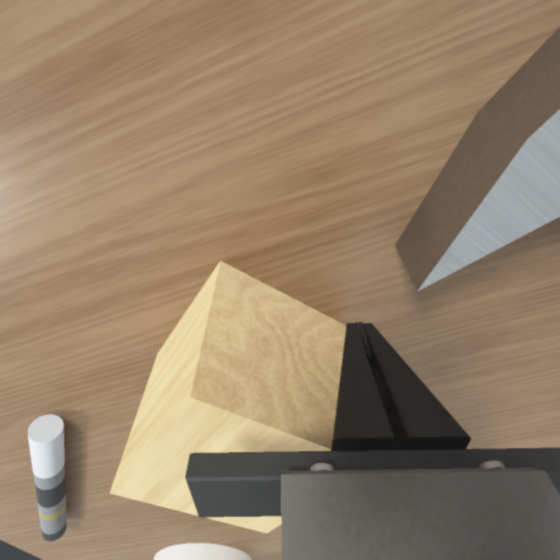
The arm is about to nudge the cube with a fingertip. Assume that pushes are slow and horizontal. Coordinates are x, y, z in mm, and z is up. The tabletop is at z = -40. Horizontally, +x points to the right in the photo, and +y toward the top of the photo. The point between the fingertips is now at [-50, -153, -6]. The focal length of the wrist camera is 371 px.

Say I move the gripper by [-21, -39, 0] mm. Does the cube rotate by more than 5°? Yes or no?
Yes
